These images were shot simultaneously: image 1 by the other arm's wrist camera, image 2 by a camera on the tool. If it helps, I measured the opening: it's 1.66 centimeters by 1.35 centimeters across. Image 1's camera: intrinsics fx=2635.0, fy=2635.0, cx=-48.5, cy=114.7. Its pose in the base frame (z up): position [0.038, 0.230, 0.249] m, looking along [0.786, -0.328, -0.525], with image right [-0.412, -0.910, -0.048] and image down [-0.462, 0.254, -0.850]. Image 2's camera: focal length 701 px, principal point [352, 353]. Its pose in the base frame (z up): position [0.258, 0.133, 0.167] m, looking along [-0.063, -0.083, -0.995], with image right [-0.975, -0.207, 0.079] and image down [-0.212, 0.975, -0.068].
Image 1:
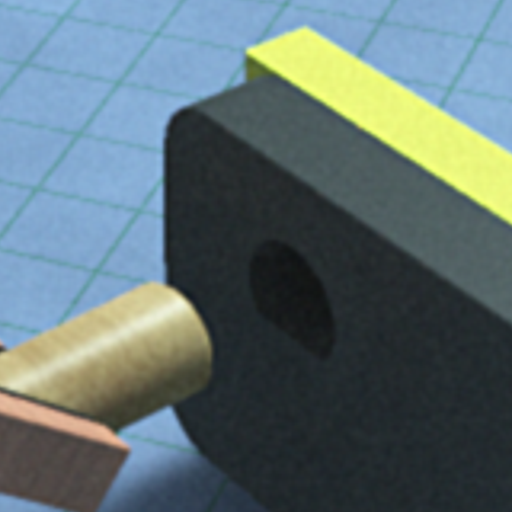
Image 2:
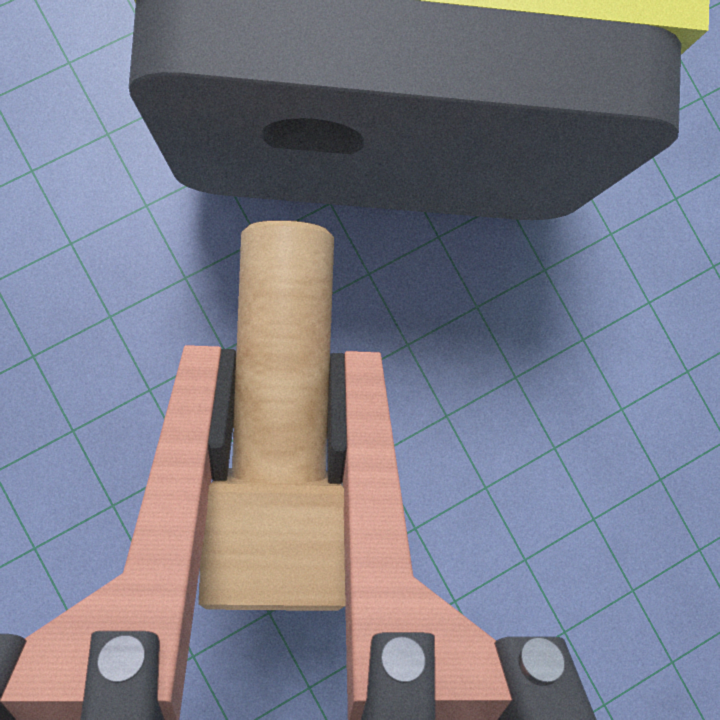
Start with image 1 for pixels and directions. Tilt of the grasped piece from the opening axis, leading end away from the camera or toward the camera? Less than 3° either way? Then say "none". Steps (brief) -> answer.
If it were straight, the grasped piece would be seen about 61° from end-on
It's seen about 61° from end-on
Its rear end leans 61 - 61 = 0°
So: none
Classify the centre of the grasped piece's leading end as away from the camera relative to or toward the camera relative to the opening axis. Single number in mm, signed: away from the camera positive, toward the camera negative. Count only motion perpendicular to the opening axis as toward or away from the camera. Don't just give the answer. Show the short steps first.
Image 1: leading end at [178, 334], opening at [291, 303]
Image 2: leading end at [288, 230], opening at [313, 139]
Let g be the gap along the axis, d the offset away from image 1's camera, and s the offset downward in image 1
s ≈ -2.1 mm
In image 1 it looks 13.9 mm out along the axis: 0.85 g + 0.52 d = 13.9
In image 2 it looks -3.0 mm across the axis (right is positive): -0.73 d + 0.68 s = -3.0
Solving: g = 15.0 mm, d = 2.2 mm
So: 2.2
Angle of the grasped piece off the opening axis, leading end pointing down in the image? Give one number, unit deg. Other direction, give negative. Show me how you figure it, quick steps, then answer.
Leading end at [178, 334]
10 mm back along its center line: [113, 367]
If it were straight, that would be at [111, 364]
The difference has a component of 3.2 px down in the image
At about 8.43 px/mm, that's 3.2 / 8.43 = 0.4 mm
Its rear end leans asin(0.4 / 10) = 2° that way, so its leading end points up in the image
So: -2
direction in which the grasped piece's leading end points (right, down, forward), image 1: [0.82, -0.35, 0.45]
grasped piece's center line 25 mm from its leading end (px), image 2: [282, 389]
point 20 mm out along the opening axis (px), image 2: [304, 263]
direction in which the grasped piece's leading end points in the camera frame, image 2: [0.03, -1.00, 0.05]
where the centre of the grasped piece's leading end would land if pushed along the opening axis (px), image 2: [294, 137]
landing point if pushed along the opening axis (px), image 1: [275, 291]
